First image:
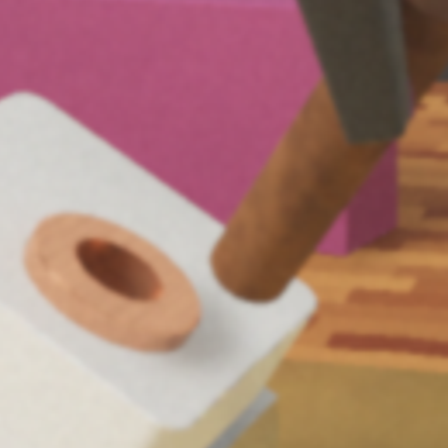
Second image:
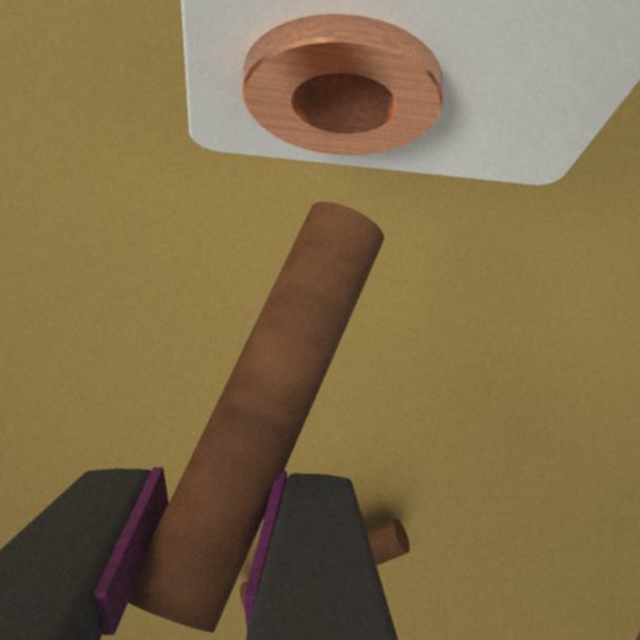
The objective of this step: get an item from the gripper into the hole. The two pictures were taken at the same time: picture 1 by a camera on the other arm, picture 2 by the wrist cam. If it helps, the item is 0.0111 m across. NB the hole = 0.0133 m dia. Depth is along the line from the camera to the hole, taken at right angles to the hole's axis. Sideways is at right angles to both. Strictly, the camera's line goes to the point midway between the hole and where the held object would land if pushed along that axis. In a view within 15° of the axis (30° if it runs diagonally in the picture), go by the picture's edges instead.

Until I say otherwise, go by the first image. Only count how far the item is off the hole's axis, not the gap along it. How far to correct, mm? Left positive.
14.3 mm

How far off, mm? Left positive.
-14.3 mm

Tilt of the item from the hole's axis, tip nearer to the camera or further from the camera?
further

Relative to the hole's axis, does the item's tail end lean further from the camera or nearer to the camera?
nearer
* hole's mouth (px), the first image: [119, 269]
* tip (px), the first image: [248, 269]
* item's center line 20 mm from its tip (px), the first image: [312, 176]
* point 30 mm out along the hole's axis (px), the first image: [229, 87]
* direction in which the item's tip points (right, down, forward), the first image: [-0.27, 0.58, 0.77]
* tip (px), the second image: [347, 224]
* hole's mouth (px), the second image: [344, 105]
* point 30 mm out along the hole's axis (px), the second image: [340, 327]
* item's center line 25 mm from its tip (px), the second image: [273, 387]
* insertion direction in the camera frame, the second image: [-0.03, -0.94, 0.35]
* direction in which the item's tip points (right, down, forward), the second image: [0.33, -0.87, 0.36]
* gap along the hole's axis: 0.98 cm
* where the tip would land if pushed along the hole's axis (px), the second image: [348, 163]
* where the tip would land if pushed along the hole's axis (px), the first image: [212, 326]
